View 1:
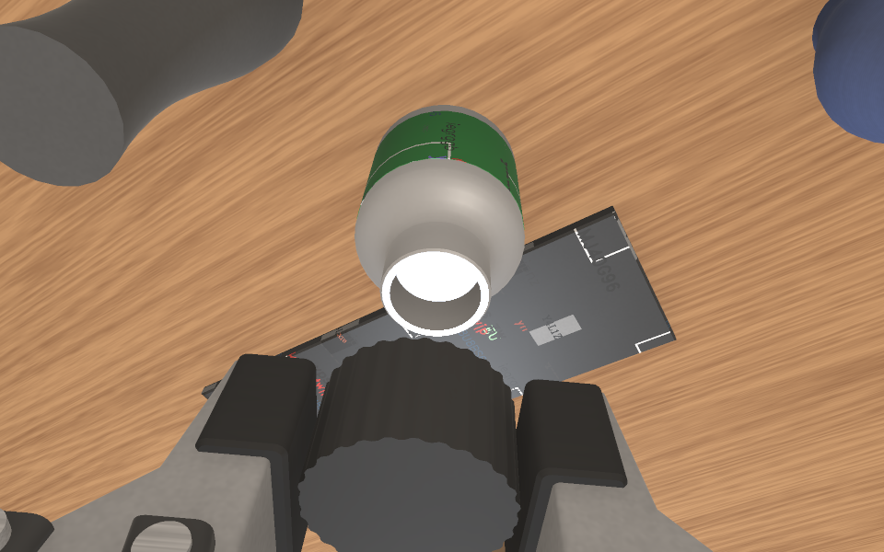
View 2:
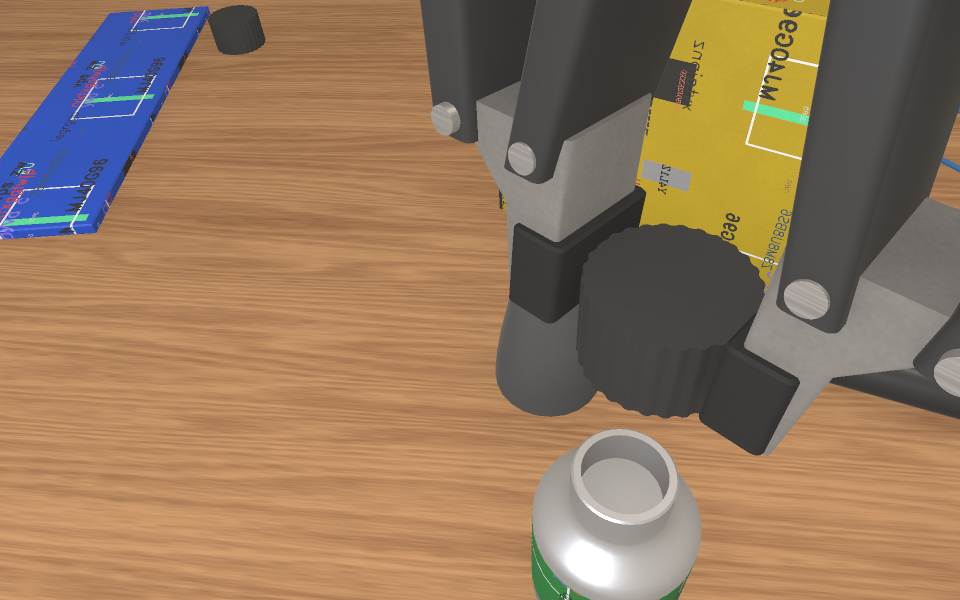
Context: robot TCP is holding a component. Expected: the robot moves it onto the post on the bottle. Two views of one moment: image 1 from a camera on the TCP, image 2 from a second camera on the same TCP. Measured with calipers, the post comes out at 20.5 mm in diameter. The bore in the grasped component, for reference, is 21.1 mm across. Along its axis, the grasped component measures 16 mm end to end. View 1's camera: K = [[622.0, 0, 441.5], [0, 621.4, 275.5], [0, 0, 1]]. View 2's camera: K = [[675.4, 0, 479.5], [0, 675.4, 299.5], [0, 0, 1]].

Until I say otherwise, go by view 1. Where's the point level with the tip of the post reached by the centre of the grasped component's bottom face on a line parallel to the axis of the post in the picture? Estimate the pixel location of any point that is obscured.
(430, 273)

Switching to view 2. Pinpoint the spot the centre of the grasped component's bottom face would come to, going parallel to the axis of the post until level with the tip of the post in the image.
(634, 452)

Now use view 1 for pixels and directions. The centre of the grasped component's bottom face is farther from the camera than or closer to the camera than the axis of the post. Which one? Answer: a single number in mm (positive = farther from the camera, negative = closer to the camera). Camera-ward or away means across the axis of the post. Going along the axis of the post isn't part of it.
-4.9

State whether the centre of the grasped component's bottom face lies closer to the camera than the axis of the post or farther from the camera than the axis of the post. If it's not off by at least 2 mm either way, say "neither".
closer

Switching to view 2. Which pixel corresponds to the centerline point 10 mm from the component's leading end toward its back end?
(666, 308)

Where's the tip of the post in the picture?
(624, 473)

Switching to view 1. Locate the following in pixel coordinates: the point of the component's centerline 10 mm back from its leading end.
(412, 469)

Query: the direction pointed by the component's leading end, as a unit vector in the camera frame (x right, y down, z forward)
[0.05, -0.58, 0.81]

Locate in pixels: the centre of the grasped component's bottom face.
(418, 408)

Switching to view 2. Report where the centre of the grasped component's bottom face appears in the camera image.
(657, 350)

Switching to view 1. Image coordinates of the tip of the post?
(435, 295)

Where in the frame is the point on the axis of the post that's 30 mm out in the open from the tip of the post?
(425, 423)

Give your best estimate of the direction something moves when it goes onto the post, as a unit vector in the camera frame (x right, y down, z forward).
[0.04, -0.59, 0.81]

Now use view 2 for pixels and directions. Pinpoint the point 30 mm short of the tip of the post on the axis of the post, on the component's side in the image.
(644, 379)

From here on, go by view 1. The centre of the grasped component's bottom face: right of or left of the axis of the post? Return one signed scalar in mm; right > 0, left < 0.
-1.1

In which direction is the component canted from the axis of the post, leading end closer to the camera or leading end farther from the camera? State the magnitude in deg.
0 deg

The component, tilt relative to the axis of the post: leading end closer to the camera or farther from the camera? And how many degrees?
0 deg
